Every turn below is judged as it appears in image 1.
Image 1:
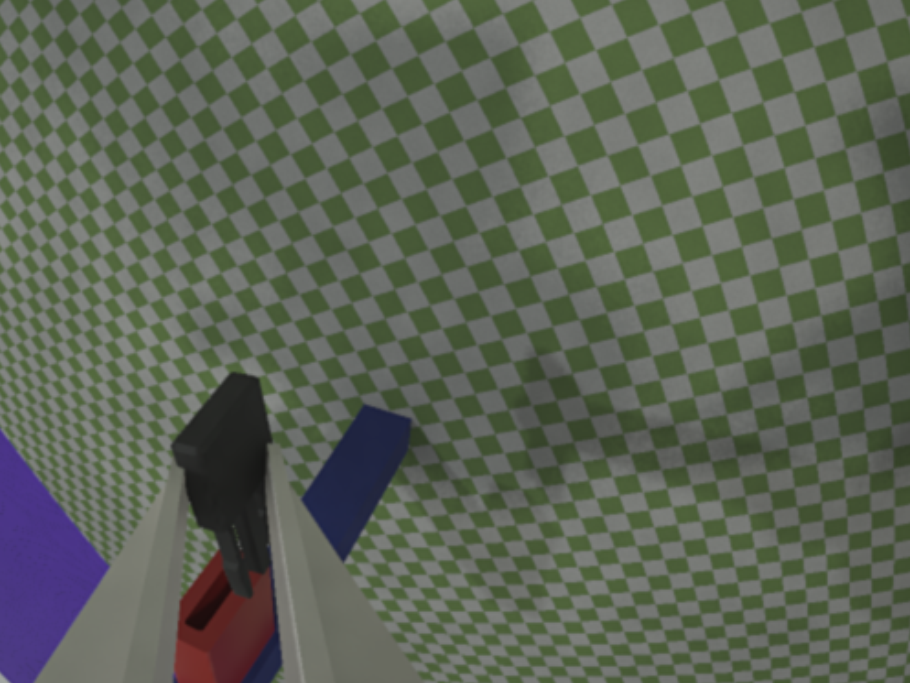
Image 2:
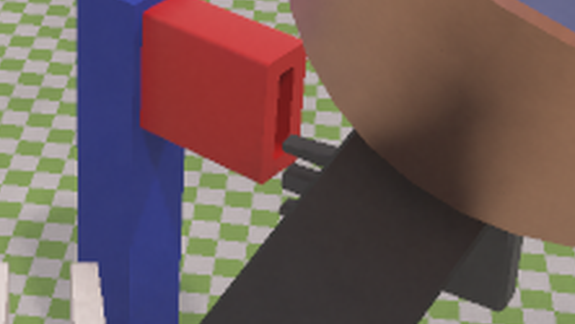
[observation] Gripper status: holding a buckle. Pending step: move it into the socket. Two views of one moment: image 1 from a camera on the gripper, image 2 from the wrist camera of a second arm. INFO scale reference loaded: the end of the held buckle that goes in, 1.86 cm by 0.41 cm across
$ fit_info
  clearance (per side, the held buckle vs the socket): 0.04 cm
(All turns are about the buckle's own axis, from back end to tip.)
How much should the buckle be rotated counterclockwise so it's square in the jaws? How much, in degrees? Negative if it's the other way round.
+29
